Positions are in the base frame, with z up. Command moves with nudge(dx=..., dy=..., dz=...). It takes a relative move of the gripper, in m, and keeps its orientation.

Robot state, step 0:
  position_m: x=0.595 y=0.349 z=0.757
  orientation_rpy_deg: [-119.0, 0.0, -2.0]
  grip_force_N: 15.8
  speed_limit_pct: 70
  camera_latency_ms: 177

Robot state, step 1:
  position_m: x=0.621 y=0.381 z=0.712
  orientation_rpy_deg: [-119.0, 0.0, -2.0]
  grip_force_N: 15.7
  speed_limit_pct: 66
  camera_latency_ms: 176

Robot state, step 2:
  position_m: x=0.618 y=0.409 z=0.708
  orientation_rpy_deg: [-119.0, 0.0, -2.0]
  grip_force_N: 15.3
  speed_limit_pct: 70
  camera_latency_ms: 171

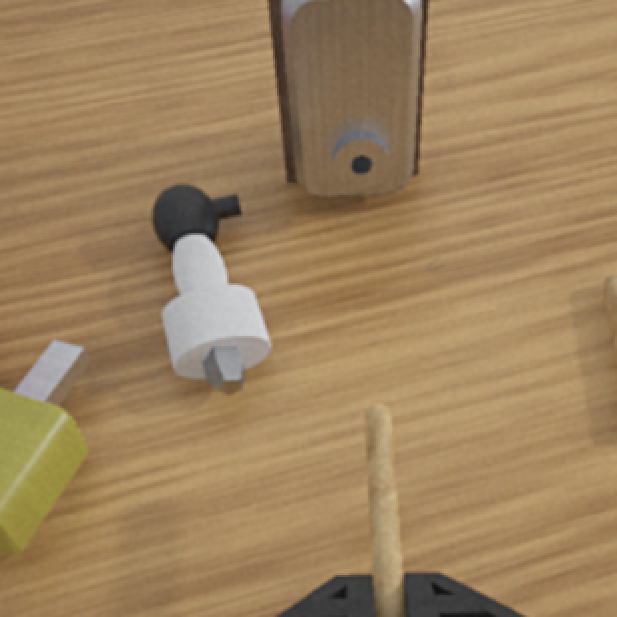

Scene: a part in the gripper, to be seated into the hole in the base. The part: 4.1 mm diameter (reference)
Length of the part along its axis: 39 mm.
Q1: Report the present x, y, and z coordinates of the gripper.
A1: x=0.618 y=0.409 z=0.708

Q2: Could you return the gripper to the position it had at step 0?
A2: nudge(dx=-0.023, dy=-0.060, dz=0.049)
